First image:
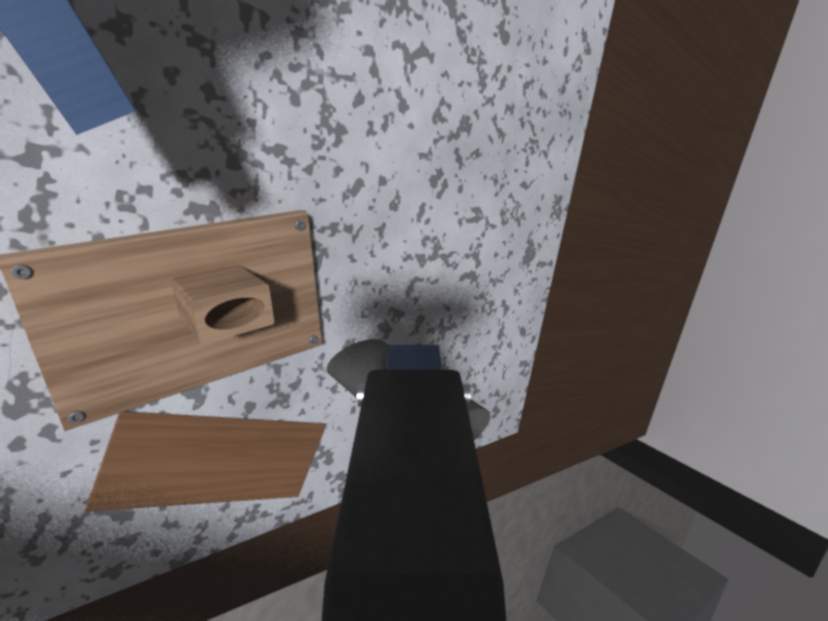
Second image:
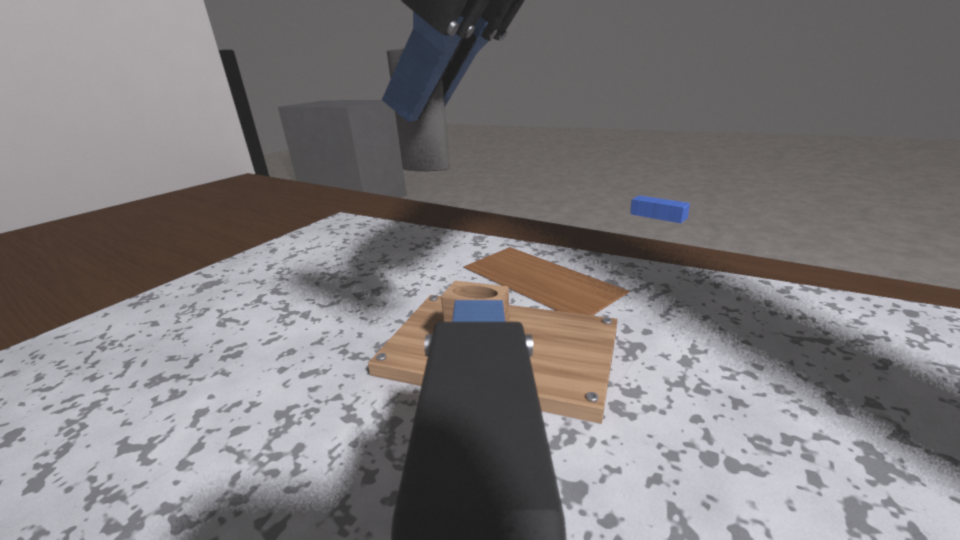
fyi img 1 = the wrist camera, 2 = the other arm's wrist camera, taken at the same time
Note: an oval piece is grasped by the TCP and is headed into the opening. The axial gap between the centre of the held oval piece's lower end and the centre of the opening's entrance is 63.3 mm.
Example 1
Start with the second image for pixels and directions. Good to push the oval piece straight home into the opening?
Not yet. Swing the oval piece's back end 2 deg to the near side, pivoting on its leading end. Move the oval piece 18 mm right and 9 mm to the near side. Then push it straight in.
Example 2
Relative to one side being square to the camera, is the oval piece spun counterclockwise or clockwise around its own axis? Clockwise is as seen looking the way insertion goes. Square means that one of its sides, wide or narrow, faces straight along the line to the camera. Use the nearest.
clockwise
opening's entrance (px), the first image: [235, 313]
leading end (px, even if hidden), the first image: [357, 357]
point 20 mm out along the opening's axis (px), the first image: [253, 329]
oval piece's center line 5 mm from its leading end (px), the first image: [365, 363]
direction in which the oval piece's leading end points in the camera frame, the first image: [-0.63, -0.34, 0.70]
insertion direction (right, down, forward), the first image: [-0.62, -0.31, 0.72]
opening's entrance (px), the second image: [474, 291]
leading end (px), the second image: [426, 168]
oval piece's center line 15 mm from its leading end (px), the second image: [422, 135]
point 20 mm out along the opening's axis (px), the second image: [472, 256]
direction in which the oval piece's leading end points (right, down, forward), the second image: [0.07, 0.91, 0.41]
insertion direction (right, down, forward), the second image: [0.07, 0.89, 0.44]
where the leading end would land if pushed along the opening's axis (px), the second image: [440, 287]
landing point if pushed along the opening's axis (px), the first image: [281, 302]
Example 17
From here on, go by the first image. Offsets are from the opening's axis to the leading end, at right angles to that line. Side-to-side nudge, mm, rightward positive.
-20 mm
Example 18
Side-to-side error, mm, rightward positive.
20 mm
